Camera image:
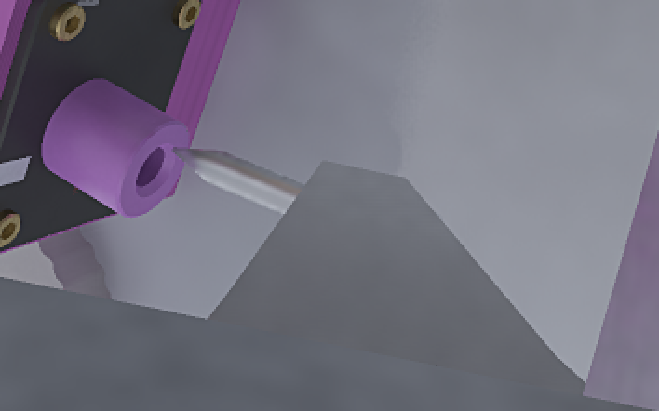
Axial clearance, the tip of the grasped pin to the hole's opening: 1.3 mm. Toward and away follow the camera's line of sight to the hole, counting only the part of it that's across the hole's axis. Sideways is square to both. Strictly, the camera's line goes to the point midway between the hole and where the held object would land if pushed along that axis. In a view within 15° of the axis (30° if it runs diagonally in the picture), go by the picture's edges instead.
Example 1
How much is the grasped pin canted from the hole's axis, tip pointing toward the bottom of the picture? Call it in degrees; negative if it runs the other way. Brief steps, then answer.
Tip at (173, 149)
20 mm back along its center line: (284, 195)
If it were straight, that would be at (280, 211)
The difference has a component of 15.5 px toward the top of the picture
At about 7.02 px/mm, that's 15.5 / 7.02 = 2.2 mm
Its rear end leans asin(2.2 / 20) = 6° that way, so its tip points toward the bottom of the picture
Answer: 6

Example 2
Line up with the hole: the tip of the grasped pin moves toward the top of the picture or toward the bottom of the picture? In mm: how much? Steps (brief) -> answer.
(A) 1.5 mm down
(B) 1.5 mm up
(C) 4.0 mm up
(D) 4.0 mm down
Tip at (173, 149), hole at (155, 170)
Gap along the axis ≈ 1.3 mm
Pushed straight in, it lands at (167, 145)
Its miss has a component of 27.0 px toward the top of the picture
Scale that way ≈ 6.69 px/mm
Offset = 27.0 / 6.69 = 4.0 mm
Answer: D

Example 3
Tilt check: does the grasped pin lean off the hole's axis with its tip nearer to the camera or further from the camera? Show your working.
Tip at (173, 149)
20 mm back along its center line: (284, 195)
If it were straight, that would be at (280, 211)
The difference has a component of 3.3 px nearer to the camera
At about 2.52 px/mm, that's 3.3 / 2.52 = 1.3 mm
Its rear end leans asin(1.3 / 20) = 4° that way, so its tip points further from the camera
Answer: Further
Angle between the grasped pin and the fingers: 62°
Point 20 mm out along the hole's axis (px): (260, 232)
